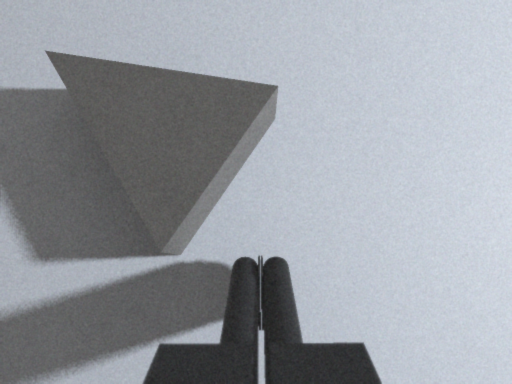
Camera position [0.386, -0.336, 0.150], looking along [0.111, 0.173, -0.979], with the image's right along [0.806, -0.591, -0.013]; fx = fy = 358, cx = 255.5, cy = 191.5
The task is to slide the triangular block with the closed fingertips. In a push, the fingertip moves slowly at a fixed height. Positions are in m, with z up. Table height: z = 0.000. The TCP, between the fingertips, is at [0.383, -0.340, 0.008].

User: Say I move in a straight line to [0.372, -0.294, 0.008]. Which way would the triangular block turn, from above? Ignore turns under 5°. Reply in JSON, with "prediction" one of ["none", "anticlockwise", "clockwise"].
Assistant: {"prediction": "clockwise"}

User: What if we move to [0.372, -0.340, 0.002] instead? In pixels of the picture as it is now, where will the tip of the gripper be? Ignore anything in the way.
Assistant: [239, 297]
